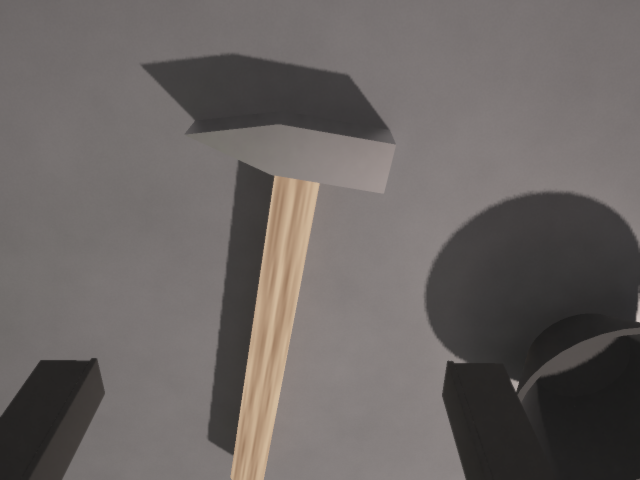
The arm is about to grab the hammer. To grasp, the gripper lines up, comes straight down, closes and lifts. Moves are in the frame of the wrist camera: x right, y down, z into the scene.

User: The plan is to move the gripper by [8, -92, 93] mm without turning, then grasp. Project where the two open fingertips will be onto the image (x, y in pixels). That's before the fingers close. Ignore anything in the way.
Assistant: [215, 91] and [411, 93]

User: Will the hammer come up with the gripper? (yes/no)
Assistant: no

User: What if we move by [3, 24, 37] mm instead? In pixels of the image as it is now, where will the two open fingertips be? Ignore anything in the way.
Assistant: [160, 423] and [424, 425]

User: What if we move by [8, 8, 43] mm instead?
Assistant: [184, 367] and [438, 369]

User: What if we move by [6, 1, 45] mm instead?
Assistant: [179, 342] and [431, 344]

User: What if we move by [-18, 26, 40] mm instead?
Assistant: [96, 425] and [355, 427]

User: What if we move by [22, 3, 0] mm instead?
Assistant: [194, 387] and [536, 389]
